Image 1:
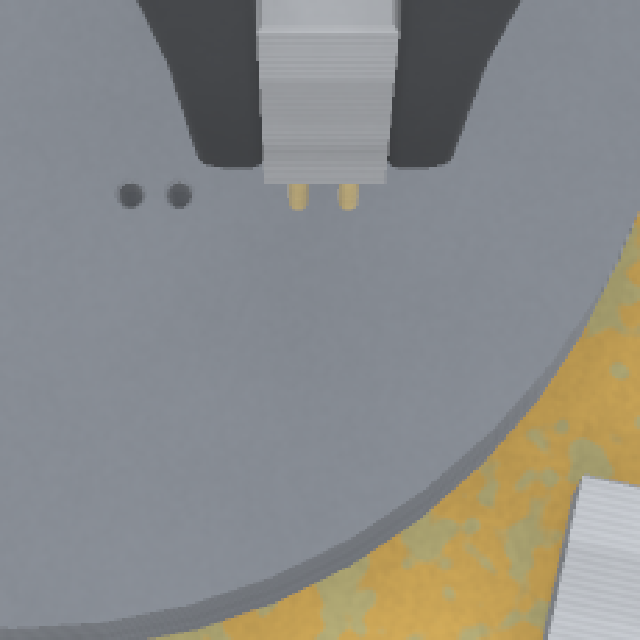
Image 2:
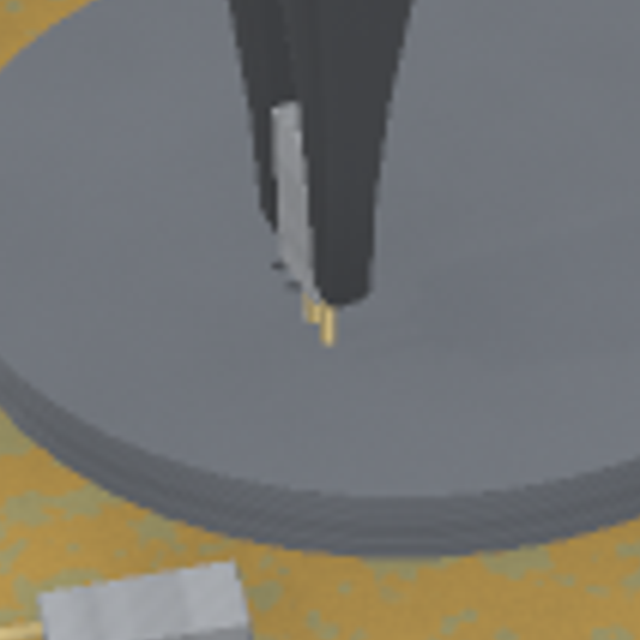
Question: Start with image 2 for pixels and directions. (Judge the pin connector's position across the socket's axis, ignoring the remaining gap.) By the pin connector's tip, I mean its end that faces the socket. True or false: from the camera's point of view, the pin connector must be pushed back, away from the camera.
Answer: True
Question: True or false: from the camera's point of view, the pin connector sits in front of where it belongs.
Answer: True
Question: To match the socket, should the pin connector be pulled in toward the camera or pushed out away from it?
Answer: Pushed out
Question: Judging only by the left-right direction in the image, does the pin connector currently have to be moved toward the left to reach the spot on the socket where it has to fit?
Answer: Yes
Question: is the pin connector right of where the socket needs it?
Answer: yes
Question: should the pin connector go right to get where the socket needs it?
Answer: no
